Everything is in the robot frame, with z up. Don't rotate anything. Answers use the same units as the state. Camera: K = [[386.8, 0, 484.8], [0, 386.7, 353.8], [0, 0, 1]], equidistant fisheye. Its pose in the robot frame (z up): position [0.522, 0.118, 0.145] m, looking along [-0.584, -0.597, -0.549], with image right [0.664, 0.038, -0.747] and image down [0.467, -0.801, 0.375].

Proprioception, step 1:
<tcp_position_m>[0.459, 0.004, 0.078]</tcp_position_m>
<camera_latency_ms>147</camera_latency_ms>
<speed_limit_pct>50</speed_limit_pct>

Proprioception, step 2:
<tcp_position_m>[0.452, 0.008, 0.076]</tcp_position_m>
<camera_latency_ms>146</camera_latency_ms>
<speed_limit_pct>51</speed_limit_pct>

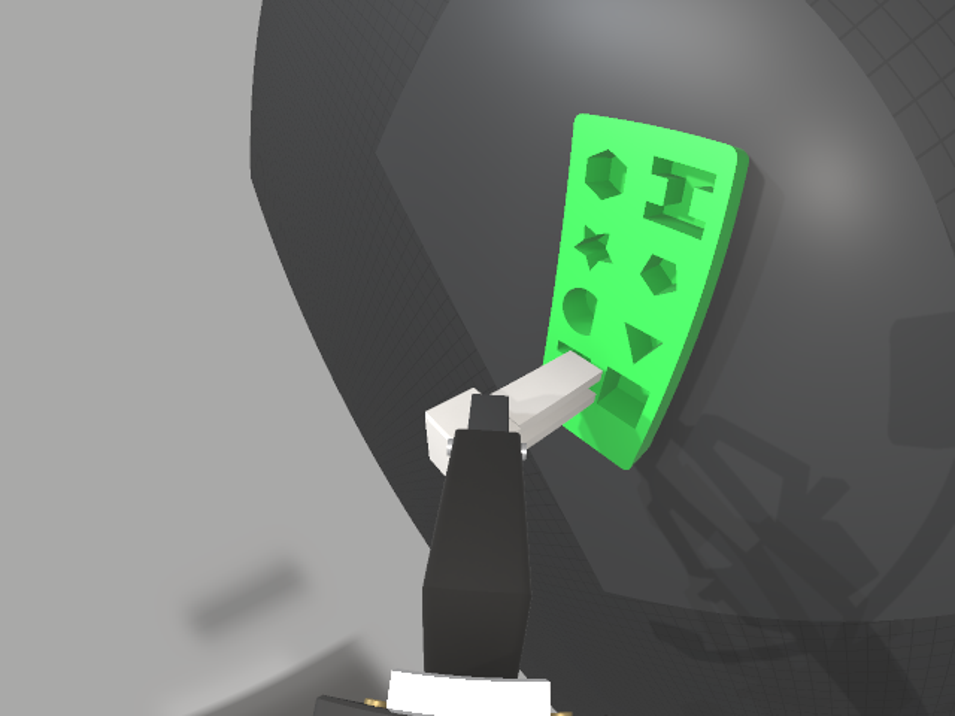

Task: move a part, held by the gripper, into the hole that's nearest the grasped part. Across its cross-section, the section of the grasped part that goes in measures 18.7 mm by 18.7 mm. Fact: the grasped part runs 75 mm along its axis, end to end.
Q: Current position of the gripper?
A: [0.452, 0.008, 0.076]

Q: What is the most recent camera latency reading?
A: 146 ms

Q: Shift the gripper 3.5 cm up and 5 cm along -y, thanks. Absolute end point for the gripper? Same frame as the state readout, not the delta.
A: [0.452, -0.042, 0.111]

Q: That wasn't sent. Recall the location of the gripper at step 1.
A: [0.459, 0.004, 0.078]

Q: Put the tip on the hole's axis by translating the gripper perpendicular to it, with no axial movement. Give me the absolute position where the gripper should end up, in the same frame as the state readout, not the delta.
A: [0.444, 0.008, 0.076]
